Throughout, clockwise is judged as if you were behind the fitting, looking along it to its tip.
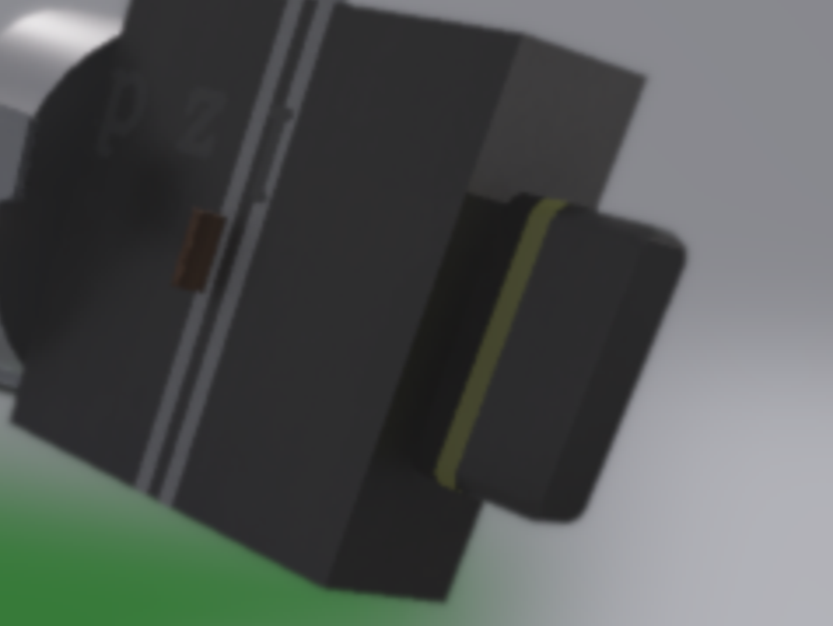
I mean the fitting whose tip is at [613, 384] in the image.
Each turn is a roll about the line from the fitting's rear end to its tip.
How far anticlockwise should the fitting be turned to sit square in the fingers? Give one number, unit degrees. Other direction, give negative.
5.2
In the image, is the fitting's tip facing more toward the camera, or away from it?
toward
